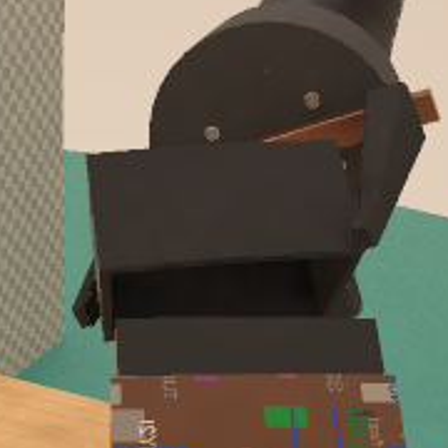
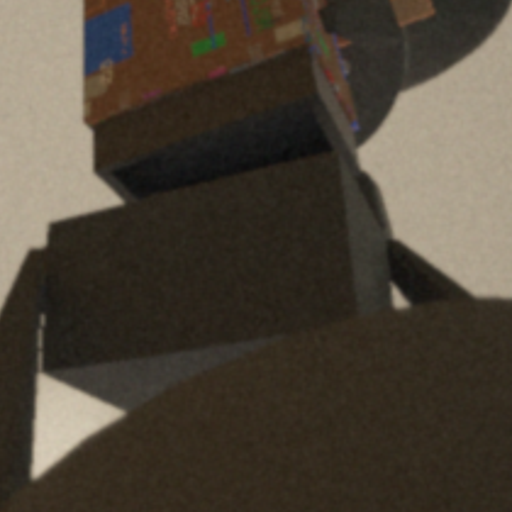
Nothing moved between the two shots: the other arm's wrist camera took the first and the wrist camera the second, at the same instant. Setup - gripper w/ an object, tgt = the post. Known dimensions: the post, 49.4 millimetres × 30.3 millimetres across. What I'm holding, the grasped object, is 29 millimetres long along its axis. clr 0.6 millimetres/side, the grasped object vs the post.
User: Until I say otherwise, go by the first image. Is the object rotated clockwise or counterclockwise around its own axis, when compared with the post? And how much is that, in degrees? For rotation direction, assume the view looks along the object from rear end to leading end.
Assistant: Clockwise, 1°
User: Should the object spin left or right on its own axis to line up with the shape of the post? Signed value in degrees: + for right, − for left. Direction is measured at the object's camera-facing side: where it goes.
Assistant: 1
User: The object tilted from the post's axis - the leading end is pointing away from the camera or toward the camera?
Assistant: Away
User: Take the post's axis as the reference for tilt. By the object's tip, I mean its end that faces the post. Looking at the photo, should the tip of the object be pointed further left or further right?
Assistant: It should be pointed further left.
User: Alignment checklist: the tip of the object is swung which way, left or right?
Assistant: right
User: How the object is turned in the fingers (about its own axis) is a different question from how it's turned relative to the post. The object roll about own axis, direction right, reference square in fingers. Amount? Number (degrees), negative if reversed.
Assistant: 31
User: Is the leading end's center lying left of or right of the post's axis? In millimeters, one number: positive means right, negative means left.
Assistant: -1.4
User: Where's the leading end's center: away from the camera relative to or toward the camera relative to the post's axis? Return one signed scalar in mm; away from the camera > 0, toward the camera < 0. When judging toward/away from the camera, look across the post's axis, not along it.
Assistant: 8.7
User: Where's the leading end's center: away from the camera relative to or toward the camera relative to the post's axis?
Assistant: Away
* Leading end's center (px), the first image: [226, 298]
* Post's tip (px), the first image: [238, 354]
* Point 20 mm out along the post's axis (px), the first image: [230, 272]
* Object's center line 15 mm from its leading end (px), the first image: [216, 240]
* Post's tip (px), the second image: [231, 172]
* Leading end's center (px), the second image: [223, 229]
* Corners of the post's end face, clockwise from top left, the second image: [92, 171], [318, 91], [362, 174], [159, 238]
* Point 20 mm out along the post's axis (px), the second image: [240, 255]
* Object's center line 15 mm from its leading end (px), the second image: [226, 304]
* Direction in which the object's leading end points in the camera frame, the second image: [0.05, -0.90, 0.43]
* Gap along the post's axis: 18.8 mm
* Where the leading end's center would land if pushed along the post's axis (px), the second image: [214, 150]
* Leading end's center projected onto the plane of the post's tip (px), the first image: [233, 374]
